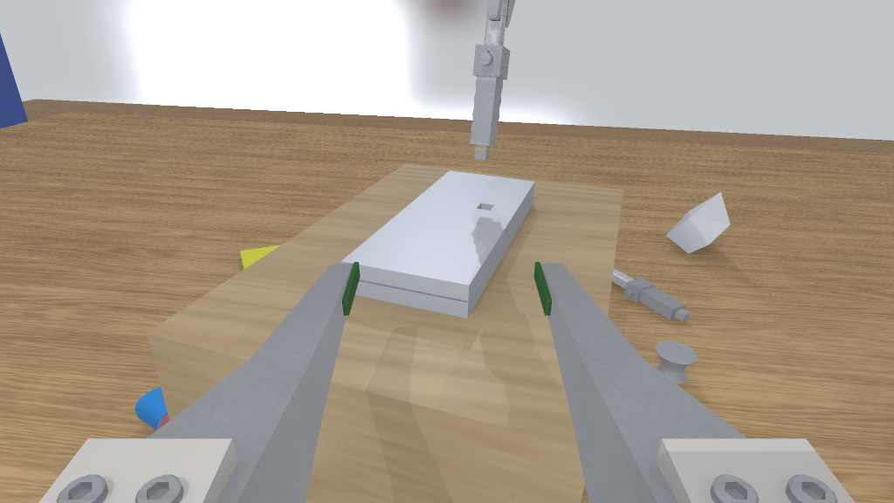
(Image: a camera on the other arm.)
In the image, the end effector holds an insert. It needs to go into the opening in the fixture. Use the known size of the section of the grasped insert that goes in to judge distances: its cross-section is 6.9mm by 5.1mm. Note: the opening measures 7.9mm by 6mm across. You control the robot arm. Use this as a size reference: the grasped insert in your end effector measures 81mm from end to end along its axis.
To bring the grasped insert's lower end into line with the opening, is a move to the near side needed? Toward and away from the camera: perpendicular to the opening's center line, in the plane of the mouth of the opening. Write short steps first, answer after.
Tip at [481, 159], opening at [485, 206]
Gap along the axis ≈ 19.4 mm
Pushed straight in, it lands at [479, 199]
Its miss has a component of 6.3 px to the far side
Scale that way ≈ 0.75 px/mm
Offset = 6.3 / 0.75 = 8.4 mm
Answer: Yes

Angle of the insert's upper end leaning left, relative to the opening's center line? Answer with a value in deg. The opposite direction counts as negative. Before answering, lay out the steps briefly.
Tip at [481, 159]
50 mm back along its center line: [494, 41]
If it were straight, that would be at [488, 40]
The difference has a component of 5.9 px right
At about 2.38 px/mm, that's 5.9 / 2.38 = 2.5 mm
Its upper end leans asin(2.5 / 50) = 3° that way, so its tip points left
Answer: -3

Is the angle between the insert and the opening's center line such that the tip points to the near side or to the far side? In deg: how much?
11° to the near side
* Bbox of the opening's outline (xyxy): [476, 202, 494, 210]
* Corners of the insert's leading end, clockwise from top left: [474, 159], [478, 158], [488, 159], [485, 160]
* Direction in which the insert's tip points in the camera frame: [-0.09, 0.96, 0.25]
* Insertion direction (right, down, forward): [-0.03, 0.90, 0.43]
